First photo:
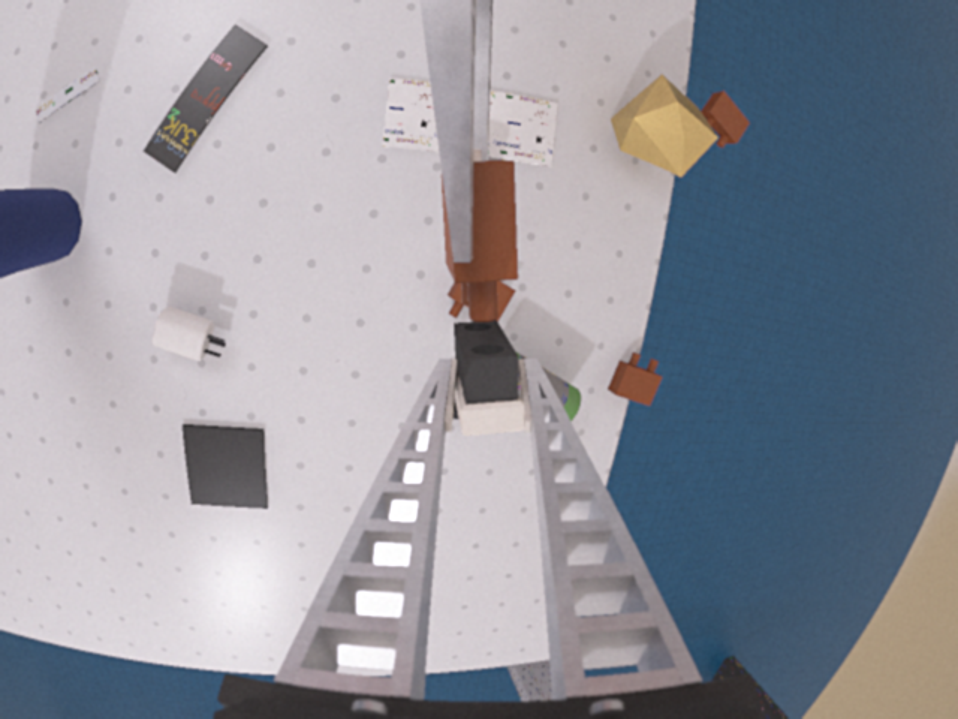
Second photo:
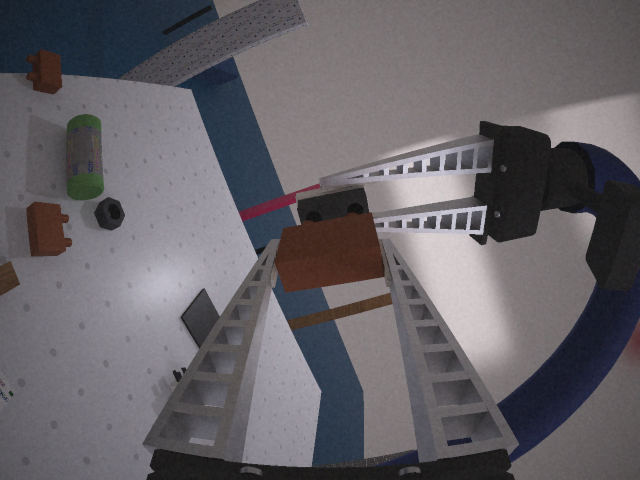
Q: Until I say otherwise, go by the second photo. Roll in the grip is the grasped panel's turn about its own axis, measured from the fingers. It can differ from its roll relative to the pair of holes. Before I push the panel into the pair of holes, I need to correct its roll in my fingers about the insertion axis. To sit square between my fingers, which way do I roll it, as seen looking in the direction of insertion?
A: Clockwise
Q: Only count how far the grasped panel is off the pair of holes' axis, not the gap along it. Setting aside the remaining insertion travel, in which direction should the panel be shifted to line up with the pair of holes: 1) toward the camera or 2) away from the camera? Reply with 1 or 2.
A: 1
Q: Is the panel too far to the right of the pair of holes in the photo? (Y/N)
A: N
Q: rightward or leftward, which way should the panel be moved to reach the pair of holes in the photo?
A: rightward
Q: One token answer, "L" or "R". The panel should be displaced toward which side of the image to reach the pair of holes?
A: R
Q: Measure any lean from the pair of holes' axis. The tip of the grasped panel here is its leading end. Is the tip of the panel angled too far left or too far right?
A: Too far right
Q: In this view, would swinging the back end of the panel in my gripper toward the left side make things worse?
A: Yes
